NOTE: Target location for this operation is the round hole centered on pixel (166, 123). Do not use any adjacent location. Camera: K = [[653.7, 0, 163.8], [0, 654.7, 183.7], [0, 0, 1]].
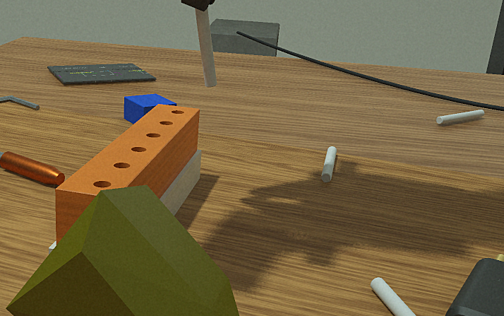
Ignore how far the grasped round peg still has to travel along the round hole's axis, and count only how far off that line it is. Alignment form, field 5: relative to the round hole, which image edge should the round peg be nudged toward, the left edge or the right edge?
Left edge
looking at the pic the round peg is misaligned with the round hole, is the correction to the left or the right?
to the left
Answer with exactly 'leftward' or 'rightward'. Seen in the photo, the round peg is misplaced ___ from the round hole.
rightward
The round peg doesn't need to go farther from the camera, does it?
Yes, it does.
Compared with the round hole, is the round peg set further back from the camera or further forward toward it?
Further forward
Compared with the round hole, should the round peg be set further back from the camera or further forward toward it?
Further back
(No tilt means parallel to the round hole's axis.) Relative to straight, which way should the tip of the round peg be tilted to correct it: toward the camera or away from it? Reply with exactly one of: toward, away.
toward
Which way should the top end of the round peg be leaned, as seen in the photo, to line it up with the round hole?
Right
